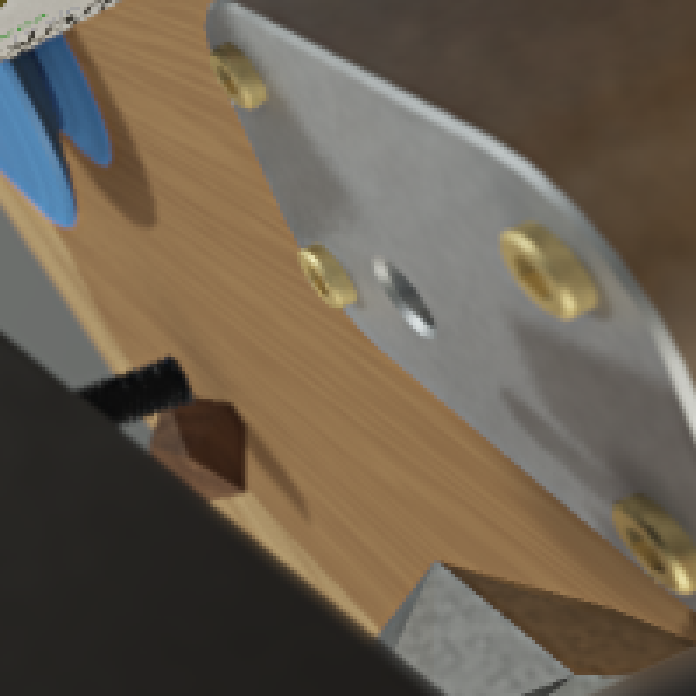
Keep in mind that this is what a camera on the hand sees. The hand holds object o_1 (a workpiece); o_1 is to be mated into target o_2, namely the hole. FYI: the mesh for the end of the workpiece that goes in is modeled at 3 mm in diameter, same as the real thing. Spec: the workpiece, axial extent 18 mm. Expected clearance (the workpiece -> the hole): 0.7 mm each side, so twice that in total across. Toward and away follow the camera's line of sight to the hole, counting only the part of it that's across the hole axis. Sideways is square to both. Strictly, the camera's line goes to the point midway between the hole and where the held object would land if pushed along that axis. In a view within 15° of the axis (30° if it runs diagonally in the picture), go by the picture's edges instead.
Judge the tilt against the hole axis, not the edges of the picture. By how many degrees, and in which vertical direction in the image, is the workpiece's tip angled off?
7° down

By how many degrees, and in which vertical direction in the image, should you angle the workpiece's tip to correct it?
7° up

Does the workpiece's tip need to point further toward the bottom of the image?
No

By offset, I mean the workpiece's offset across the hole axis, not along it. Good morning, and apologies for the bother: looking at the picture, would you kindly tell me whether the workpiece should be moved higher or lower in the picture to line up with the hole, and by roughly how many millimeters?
Lower, by 1.3 mm

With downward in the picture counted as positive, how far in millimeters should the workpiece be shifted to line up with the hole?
+1.3 mm

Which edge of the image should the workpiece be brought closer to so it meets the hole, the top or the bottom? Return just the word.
bottom
